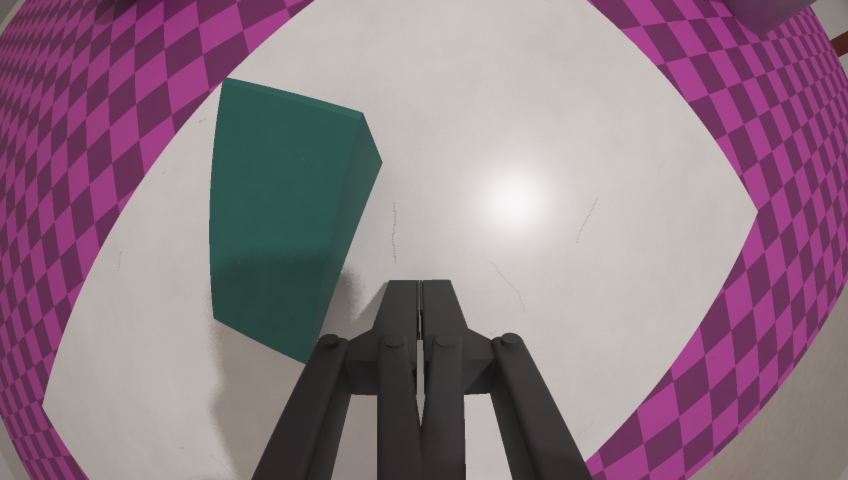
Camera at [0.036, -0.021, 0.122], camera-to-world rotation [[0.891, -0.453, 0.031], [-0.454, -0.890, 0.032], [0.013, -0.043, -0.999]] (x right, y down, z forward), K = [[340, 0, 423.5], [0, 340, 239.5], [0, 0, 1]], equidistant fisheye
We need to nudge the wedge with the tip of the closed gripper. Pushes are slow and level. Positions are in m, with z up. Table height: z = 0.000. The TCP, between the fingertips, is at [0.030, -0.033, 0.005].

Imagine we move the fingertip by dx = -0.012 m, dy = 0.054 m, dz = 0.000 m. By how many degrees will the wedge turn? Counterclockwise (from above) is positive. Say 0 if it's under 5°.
23

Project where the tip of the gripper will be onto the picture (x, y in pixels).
[322, 172]

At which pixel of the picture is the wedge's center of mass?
[285, 209]

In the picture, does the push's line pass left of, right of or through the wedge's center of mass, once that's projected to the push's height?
Right of it
